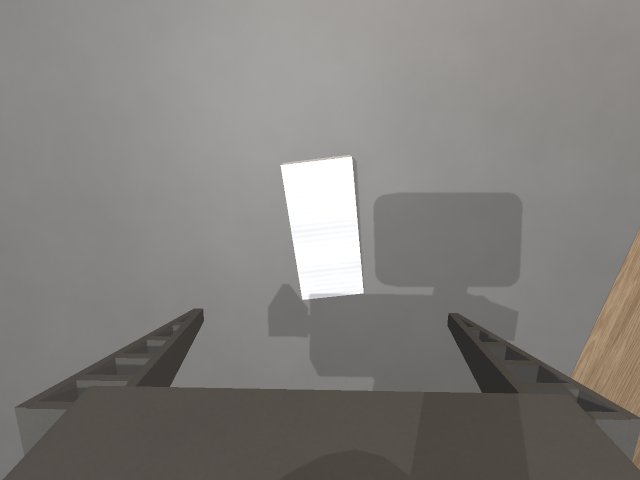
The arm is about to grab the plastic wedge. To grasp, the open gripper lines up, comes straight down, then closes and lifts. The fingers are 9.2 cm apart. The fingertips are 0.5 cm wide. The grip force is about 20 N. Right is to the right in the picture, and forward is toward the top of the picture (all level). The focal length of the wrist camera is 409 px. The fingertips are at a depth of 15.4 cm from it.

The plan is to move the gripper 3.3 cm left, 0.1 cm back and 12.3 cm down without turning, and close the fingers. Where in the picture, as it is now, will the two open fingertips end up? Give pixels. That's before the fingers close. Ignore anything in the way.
[206, 236] and [344, 238]

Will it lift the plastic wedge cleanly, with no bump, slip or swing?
No
